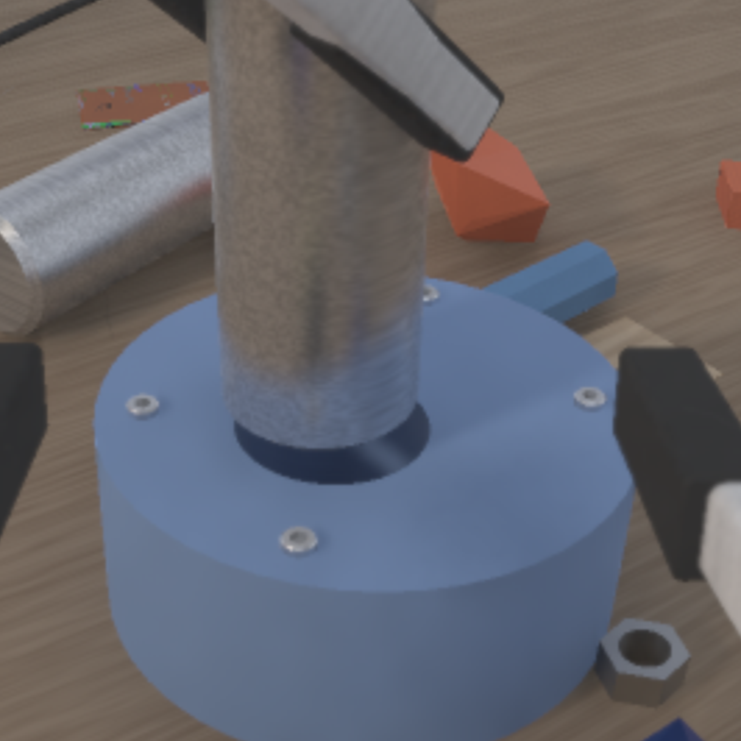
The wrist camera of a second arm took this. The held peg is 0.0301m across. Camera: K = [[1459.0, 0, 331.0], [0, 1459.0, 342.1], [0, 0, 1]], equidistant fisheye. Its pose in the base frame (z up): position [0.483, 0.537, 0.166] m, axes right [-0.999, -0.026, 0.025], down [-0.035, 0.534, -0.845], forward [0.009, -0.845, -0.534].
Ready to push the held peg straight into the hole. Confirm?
Not yet. Swing the held peg's tail end 3° away from the viewer, pivoting on its tip. Move the held peg 2.0 mm to the right and 0.9 mm toward the viewer. Then slide it straight in.

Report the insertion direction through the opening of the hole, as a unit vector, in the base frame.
[0.00, 0.00, -1.00]

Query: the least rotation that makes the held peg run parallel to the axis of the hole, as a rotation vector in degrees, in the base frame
[3, -1, 0]

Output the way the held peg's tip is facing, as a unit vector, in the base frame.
[-0.02, -0.04, -1.00]

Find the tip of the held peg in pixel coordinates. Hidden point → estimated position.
(320, 396)

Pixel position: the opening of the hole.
(332, 424)

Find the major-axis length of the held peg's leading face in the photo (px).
170 px

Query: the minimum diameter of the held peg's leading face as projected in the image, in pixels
102 px

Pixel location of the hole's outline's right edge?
(430, 427)

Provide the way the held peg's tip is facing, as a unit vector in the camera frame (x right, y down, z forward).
[-0.01, 0.82, 0.57]

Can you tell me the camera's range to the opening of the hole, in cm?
22.5 cm

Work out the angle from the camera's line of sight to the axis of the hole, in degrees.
54°

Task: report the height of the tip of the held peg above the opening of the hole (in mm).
4.5 mm

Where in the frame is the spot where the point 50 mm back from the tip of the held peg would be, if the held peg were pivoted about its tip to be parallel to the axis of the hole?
(327, 92)

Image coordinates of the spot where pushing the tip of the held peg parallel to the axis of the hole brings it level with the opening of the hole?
(319, 420)

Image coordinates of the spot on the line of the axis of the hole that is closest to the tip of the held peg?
(332, 400)

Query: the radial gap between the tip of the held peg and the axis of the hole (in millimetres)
2.2 mm
